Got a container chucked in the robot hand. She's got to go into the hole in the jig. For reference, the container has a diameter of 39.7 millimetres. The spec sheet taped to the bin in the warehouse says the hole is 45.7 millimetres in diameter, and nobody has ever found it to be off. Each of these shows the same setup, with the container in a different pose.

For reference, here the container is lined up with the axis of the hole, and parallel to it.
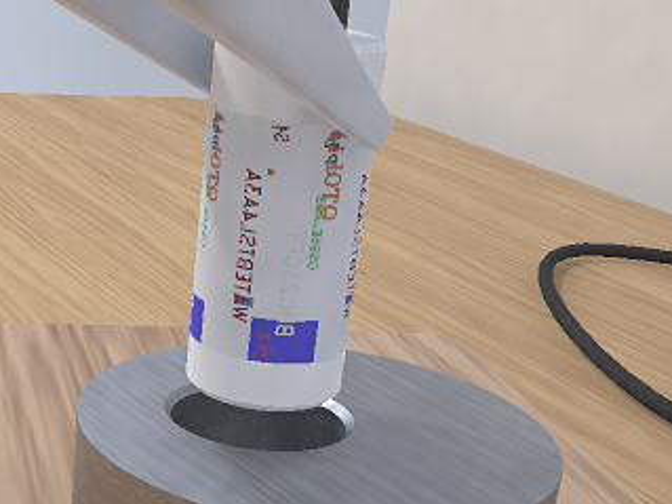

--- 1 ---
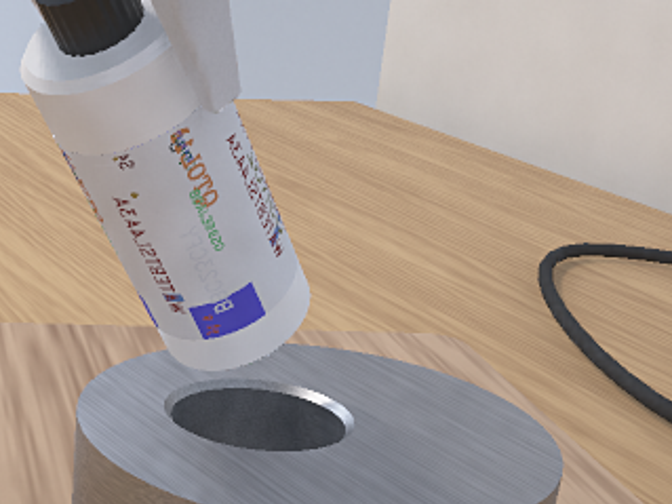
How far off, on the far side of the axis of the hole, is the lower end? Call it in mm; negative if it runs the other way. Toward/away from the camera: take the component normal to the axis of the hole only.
+8.2

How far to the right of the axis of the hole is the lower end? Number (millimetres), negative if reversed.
-7.8

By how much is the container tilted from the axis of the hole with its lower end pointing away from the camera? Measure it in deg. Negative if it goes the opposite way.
+26

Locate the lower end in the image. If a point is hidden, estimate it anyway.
[239, 319]

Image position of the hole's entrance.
[259, 412]

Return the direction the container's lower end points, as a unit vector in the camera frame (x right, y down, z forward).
[0.33, 0.61, 0.72]

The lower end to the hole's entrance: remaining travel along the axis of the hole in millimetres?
21.8 mm
